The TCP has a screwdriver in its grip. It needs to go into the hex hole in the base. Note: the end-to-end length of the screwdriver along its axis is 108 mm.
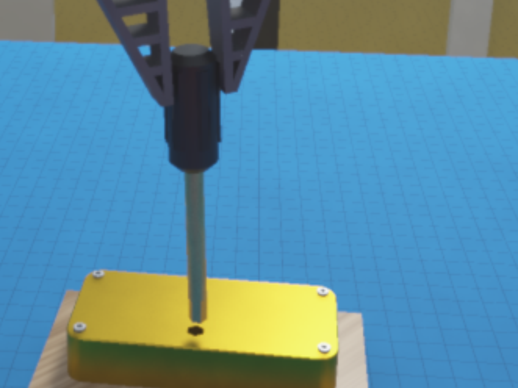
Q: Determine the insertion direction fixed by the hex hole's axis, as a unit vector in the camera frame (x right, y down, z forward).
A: [-0.01, 0.95, 0.32]

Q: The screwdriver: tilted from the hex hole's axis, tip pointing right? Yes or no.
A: yes

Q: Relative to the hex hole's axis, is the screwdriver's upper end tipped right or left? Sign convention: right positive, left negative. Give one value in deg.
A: -2

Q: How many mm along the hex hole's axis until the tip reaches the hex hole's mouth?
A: 6.3 mm

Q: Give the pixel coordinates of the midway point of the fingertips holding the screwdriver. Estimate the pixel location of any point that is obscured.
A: (194, 94)

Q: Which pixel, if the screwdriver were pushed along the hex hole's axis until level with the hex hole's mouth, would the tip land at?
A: (197, 333)

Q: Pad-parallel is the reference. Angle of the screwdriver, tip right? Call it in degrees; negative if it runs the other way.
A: -2

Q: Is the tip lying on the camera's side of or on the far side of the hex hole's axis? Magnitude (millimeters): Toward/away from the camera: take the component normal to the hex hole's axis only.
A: camera's side, 1.7 mm

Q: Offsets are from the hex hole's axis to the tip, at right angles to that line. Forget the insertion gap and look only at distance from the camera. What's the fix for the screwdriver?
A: Move it away from the camera.

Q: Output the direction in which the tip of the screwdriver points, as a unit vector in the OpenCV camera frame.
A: [0.03, 0.95, 0.31]

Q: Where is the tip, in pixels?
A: (198, 319)

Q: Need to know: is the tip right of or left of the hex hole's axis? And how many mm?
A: right, 0.9 mm

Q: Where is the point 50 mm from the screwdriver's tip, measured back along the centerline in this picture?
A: (194, 200)

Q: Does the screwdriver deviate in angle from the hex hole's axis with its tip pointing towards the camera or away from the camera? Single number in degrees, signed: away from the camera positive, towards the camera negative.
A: 0
